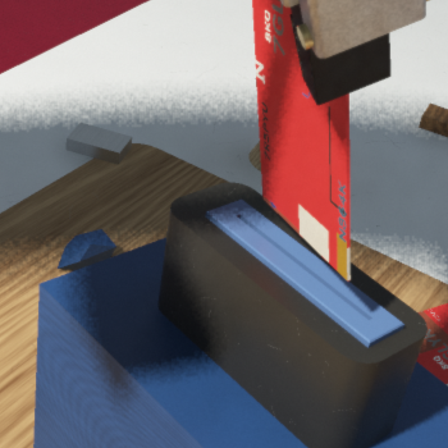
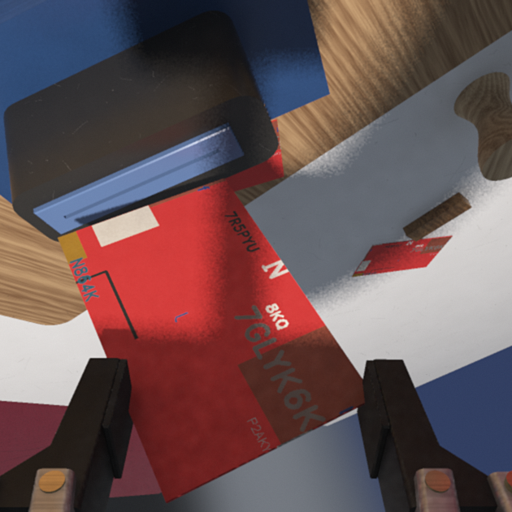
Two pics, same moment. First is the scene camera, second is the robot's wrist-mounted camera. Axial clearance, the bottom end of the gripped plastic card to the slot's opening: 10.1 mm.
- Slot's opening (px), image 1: (300, 264)
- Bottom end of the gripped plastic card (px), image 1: (303, 236)
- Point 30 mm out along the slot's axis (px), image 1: (322, 174)
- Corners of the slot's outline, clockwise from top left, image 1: (237, 217), (241, 215), (370, 316), (366, 318)
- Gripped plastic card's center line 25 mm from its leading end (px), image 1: (300, 152)
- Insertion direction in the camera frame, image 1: [-0.17, 0.79, 0.59]
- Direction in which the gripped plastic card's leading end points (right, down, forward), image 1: [0.04, 0.87, 0.50]
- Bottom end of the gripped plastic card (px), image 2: (144, 207)
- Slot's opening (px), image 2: (140, 184)
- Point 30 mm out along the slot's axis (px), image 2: (157, 264)
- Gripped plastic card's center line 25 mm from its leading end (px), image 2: (175, 263)
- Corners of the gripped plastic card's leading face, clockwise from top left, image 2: (62, 235), (220, 179), (220, 181), (63, 237)
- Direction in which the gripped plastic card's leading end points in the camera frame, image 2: [-0.46, -0.74, 0.50]
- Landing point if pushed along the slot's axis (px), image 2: (138, 181)
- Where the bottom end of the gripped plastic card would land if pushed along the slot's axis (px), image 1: (296, 265)

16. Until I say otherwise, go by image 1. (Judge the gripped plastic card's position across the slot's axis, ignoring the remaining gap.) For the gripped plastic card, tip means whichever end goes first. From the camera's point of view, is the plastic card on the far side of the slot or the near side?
The near side

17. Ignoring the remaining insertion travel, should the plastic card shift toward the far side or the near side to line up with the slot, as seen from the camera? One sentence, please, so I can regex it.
It should shift toward the far side.

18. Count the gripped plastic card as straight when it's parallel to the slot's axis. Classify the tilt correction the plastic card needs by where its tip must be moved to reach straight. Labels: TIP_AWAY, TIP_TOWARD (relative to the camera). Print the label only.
TIP_AWAY

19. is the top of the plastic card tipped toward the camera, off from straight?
no

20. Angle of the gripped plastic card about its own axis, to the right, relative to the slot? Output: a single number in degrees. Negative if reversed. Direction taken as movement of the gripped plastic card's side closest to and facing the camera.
-19

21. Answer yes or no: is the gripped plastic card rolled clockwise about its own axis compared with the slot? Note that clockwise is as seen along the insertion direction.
Yes

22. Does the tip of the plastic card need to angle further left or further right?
Further left

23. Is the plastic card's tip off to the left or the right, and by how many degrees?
The right, 13°
